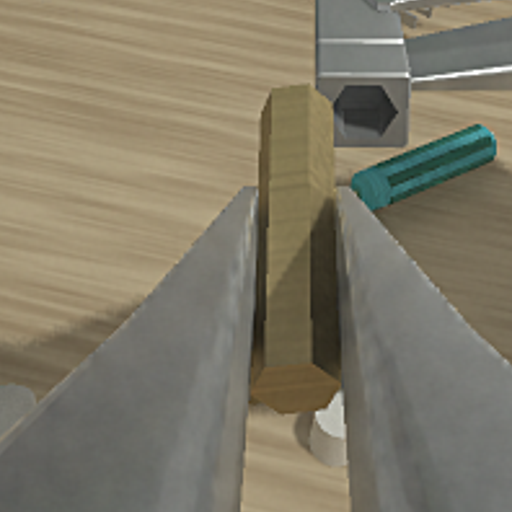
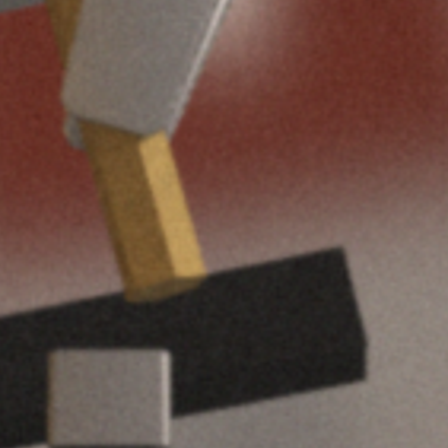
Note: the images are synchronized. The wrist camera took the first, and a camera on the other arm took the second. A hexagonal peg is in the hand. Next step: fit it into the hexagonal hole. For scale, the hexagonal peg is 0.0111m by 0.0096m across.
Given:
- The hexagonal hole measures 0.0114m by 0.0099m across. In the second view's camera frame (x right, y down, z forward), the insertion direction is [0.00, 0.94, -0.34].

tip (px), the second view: (166, 288)

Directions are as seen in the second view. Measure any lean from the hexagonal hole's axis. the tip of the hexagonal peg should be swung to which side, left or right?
left
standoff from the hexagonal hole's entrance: 11 mm
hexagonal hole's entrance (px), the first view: (363, 112)
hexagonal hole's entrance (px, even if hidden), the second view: (109, 361)
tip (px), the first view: (296, 108)
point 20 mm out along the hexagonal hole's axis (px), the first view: (369, 184)
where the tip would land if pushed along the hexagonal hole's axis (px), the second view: (167, 377)
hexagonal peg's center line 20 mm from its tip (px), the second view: (126, 146)
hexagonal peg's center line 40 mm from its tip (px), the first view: (295, 348)
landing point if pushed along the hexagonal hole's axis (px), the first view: (297, 71)

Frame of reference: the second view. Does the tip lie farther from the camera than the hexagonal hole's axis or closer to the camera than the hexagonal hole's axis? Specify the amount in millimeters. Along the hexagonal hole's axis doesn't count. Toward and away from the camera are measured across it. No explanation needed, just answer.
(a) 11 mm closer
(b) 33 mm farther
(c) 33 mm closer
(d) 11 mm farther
d

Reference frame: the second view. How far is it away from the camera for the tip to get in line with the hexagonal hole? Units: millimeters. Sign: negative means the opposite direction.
-11

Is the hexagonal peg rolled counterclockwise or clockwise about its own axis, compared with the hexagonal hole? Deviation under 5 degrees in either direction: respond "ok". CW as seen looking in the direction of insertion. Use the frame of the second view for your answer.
counterclockwise
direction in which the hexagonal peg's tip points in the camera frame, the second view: [0.26, 0.91, -0.33]
